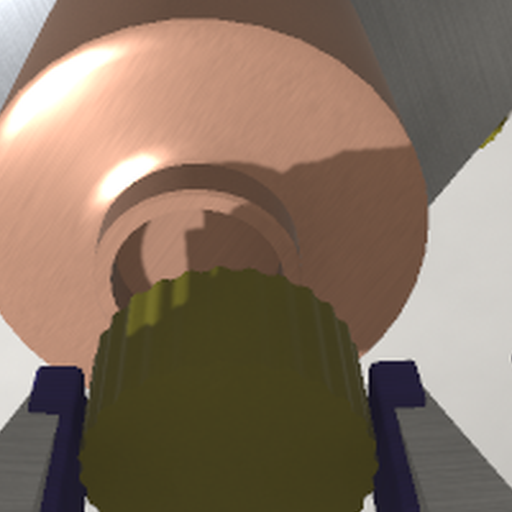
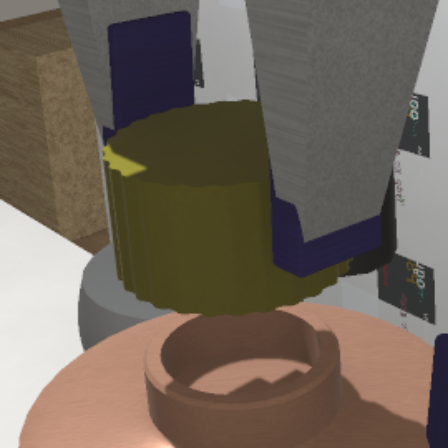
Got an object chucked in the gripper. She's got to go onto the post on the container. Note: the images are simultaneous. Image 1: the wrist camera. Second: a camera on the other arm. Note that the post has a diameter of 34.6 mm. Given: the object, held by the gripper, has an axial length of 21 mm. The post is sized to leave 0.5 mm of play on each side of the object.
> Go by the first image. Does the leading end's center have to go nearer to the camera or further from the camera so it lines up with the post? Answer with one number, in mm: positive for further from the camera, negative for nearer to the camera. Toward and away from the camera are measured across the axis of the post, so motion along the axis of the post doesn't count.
-3
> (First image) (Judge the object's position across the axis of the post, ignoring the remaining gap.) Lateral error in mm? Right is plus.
5 mm
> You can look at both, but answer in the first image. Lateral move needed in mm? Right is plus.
-5 mm
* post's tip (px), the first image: [197, 284]
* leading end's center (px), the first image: [226, 376]
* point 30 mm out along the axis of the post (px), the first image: [194, 405]
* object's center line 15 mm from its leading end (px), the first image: [228, 446]
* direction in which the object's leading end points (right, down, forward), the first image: [-0.04, -0.40, 0.92]
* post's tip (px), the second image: [240, 347]
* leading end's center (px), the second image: [234, 255]
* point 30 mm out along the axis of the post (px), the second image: [226, 189]
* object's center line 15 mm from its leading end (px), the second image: [226, 171]
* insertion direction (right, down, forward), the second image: [0.09, 0.96, 0.26]
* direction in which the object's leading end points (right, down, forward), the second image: [0.09, 0.96, 0.26]
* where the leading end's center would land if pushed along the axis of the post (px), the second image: [243, 364]
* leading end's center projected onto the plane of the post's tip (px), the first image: [225, 298]
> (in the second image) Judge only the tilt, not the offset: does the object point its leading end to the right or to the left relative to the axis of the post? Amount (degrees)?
0 deg
